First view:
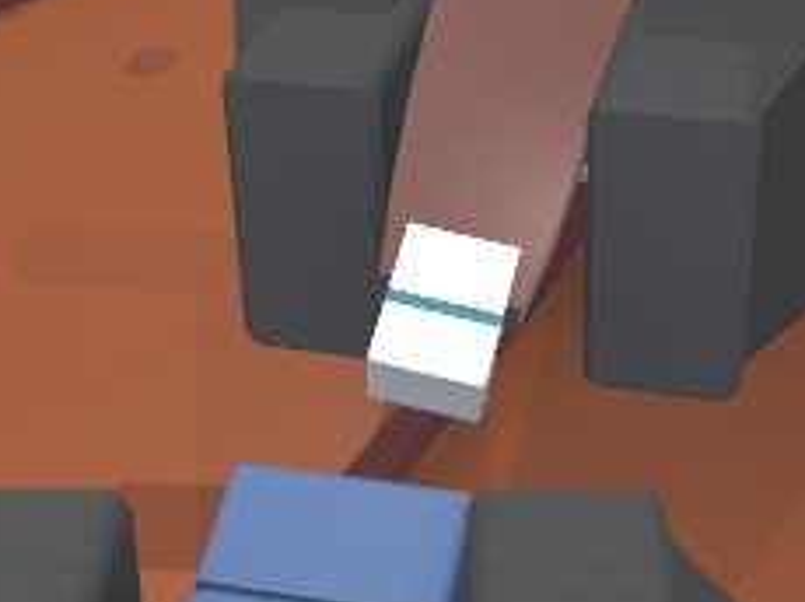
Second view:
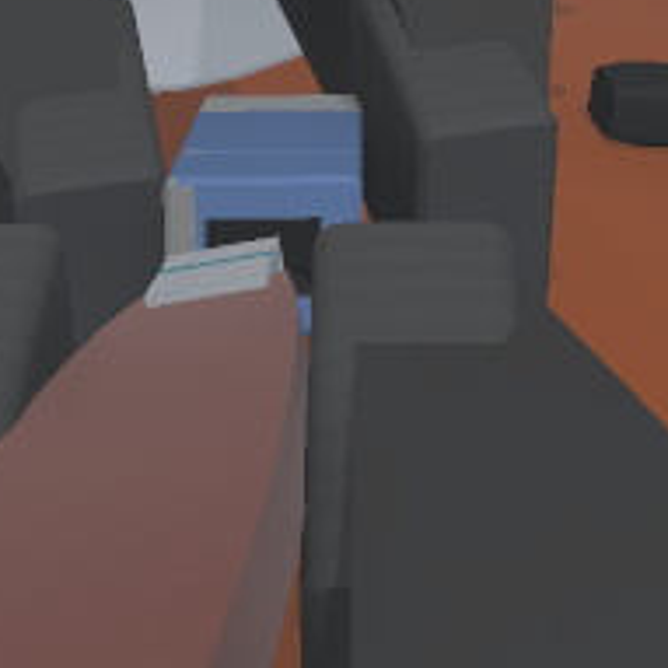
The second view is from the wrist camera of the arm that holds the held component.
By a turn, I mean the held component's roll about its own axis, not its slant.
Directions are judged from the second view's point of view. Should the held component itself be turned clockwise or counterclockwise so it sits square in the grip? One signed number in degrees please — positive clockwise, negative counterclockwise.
+10
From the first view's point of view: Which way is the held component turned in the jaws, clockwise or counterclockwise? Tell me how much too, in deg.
Clockwise, 10°
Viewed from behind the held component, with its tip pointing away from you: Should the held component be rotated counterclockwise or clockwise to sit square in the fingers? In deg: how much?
Clockwise, 10°
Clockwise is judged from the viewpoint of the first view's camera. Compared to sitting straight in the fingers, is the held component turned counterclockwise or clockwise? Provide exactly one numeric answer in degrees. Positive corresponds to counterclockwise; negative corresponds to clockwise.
-10
